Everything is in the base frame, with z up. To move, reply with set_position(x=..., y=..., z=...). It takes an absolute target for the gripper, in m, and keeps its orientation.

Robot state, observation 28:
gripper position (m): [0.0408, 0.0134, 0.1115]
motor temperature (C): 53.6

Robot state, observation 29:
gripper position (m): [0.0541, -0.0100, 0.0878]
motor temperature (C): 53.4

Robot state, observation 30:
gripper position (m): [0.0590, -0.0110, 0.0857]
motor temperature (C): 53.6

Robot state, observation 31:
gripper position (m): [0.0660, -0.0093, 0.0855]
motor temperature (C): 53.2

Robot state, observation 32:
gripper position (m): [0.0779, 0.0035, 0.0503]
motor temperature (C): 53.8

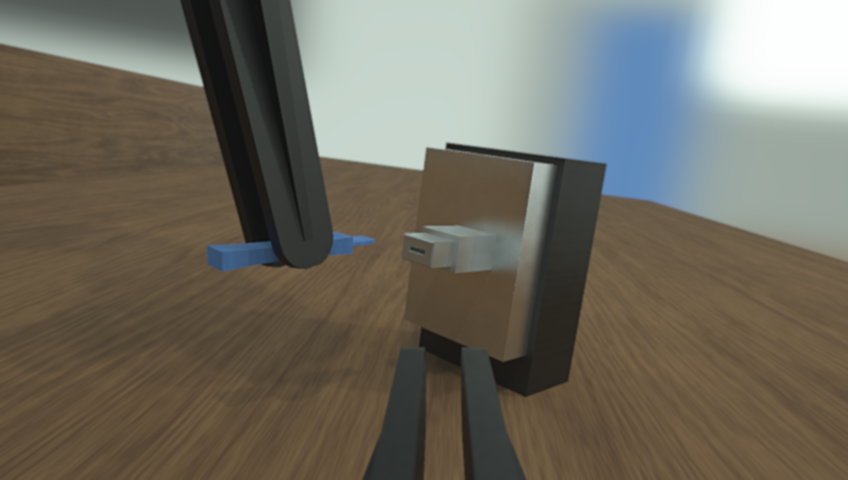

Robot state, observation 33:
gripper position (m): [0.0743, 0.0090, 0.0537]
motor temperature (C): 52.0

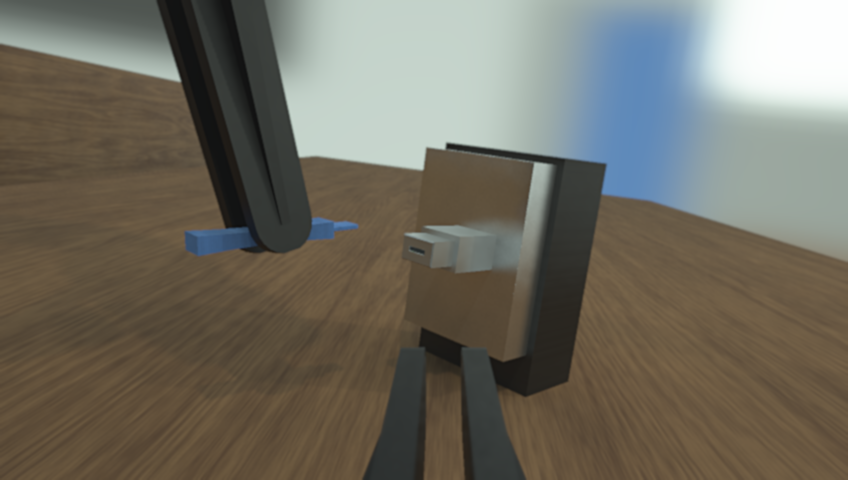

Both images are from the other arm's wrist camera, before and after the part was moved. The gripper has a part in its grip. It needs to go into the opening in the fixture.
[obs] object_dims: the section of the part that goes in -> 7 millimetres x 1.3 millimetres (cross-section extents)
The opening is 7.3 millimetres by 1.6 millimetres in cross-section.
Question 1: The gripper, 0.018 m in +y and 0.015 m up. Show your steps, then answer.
Now at [0.0743, 0.0090, 0.0537]
Move by [0.0000, 0.0180, 0.0150]
x: 0.0743 + 0.0000 = 0.0743
y: 0.0090 + 0.0180 = 0.0270
z: 0.0537 + 0.0150 = 0.0687
=> set_position(x=0.0743, y=0.0270, z=0.0687)
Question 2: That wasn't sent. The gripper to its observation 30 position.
set_position(x=0.0590, y=-0.0110, z=0.0857)
